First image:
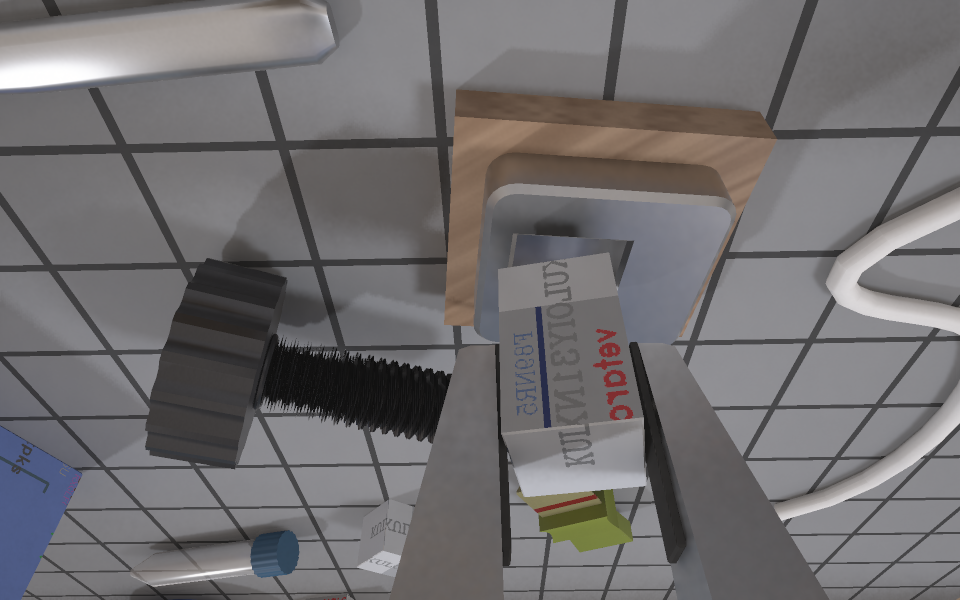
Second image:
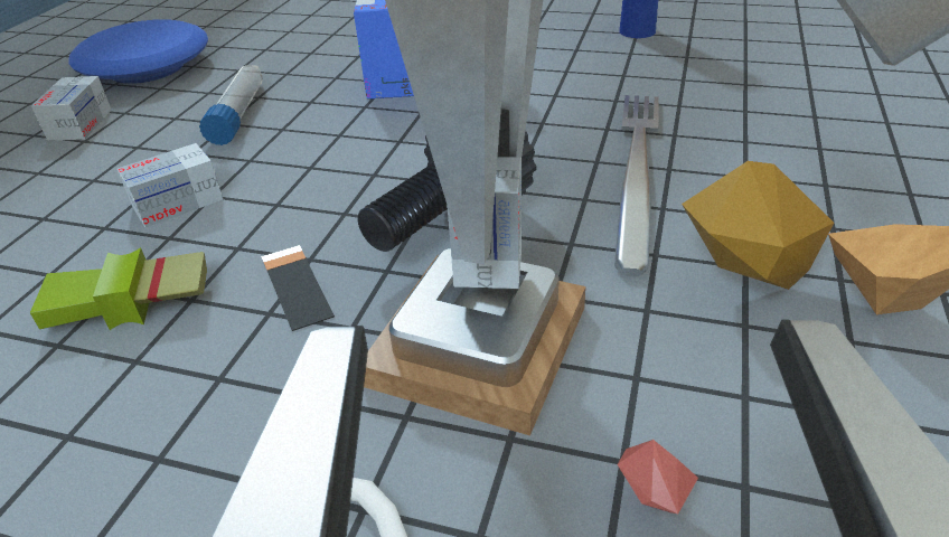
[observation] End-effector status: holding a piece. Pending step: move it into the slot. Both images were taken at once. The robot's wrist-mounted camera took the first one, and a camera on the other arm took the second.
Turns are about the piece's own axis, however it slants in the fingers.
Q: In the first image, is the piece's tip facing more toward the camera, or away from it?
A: Away
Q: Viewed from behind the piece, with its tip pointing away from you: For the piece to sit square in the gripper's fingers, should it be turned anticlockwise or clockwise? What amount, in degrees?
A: Clockwise, 11 degrees
